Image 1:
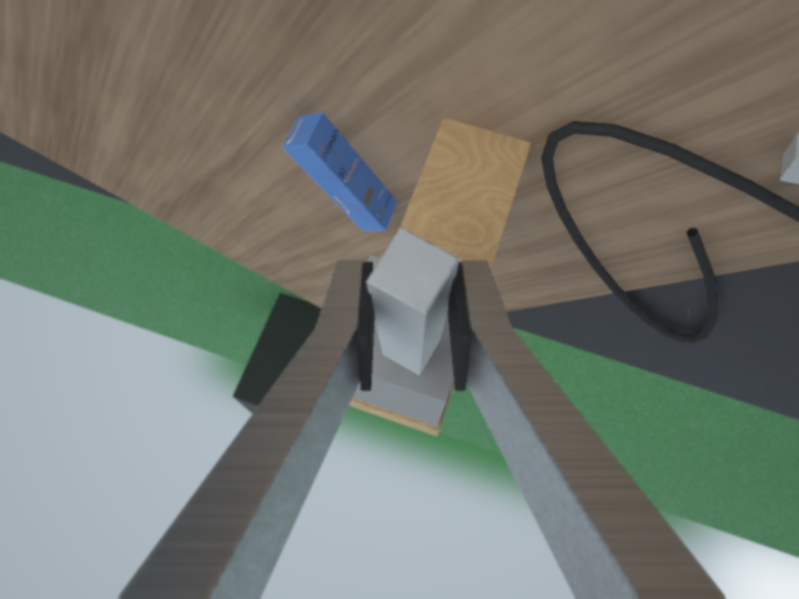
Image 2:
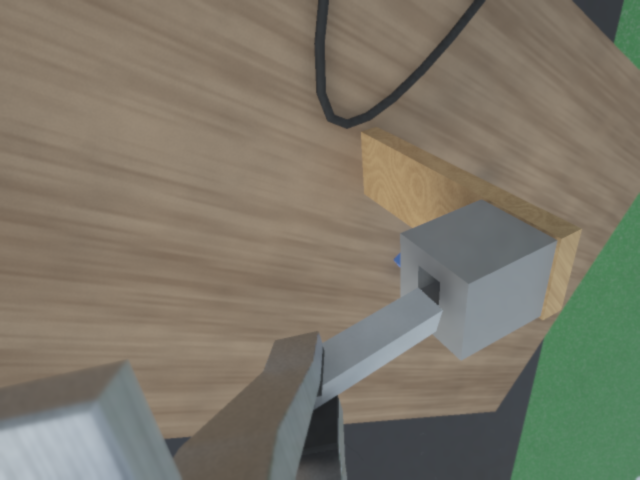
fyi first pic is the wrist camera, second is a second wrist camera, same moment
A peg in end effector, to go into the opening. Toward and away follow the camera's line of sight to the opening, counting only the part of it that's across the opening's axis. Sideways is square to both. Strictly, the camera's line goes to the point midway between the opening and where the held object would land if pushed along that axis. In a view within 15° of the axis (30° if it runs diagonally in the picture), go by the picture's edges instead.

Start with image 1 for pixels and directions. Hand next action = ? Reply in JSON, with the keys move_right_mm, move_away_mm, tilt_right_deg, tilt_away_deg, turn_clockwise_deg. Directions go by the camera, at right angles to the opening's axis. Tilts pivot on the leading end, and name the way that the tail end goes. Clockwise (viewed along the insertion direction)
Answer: {"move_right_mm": 1.5, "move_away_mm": 9.1, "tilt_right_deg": 1, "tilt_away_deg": 6, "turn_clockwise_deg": -11}
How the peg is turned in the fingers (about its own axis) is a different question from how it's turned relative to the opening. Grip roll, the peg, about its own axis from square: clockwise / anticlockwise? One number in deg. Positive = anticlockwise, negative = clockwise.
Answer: -30.4
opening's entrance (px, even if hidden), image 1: [419, 325]
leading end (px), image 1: [411, 347]
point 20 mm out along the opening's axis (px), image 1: [422, 299]
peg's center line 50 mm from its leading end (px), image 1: [412, 293]
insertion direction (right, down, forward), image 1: [-0.01, 0.37, 0.93]
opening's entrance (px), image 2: [428, 286]
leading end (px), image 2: [427, 308]
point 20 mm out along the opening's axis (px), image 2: [381, 308]
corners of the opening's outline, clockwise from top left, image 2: [418, 265], [440, 282], [438, 307], [417, 290]
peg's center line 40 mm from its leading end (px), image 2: [330, 369]
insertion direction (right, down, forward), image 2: [0.87, -0.35, 0.35]
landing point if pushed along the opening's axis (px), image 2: [446, 299]
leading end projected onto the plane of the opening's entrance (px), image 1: [410, 355]
